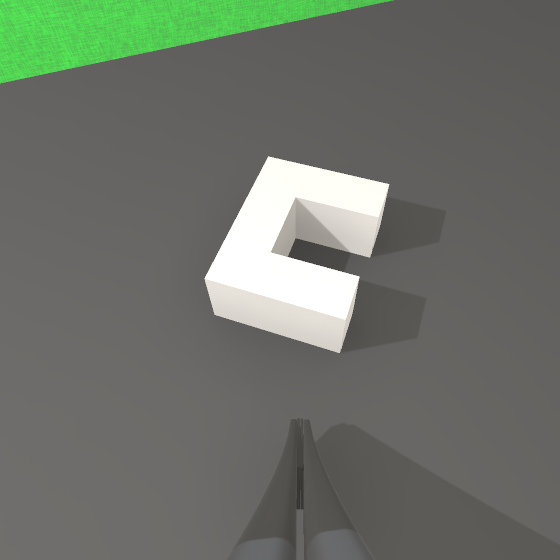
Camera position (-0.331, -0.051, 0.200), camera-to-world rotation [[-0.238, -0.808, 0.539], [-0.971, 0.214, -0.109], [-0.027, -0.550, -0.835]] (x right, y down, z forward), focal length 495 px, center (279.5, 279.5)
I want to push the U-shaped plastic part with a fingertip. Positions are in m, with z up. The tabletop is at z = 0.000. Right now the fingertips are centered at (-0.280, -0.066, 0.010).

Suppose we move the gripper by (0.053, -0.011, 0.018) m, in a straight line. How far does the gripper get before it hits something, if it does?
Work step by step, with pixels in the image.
Path of the gripper's tip: (299, 437) to (292, 290)
Height above the table: 0.010 m to 0.028 m
After 0.044 m, a finger hits the U-shaped plastic part at (295, 304).
Answer: About 0.044 m
